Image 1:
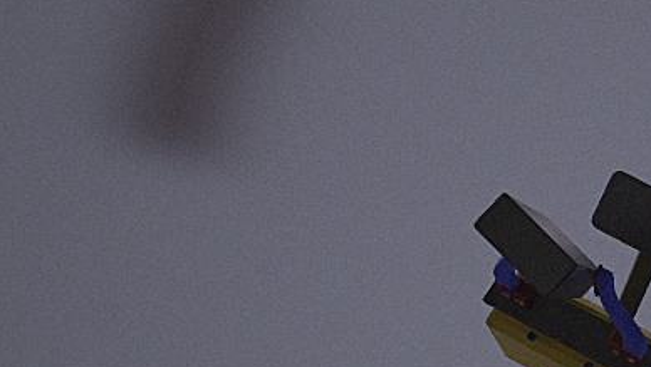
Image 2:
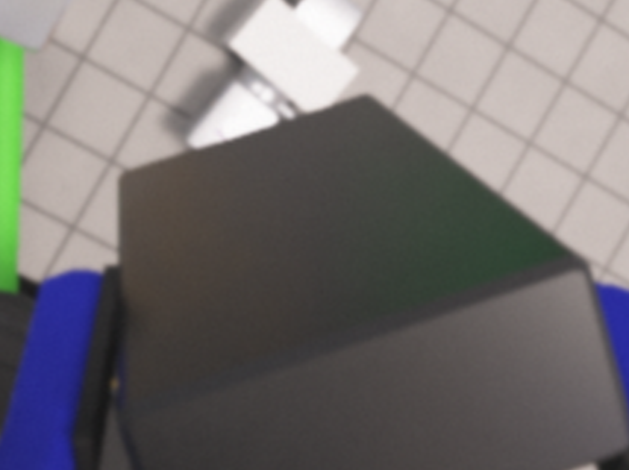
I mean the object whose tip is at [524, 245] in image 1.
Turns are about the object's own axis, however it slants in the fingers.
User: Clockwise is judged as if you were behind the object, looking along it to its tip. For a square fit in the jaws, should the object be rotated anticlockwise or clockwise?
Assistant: Clockwise
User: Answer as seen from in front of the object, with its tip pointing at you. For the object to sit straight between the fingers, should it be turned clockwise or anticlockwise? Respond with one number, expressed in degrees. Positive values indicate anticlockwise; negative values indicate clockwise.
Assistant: +18.3
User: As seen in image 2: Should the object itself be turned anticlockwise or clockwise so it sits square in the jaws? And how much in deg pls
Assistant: 18.3° clockwise
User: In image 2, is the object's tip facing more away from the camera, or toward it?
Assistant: Away
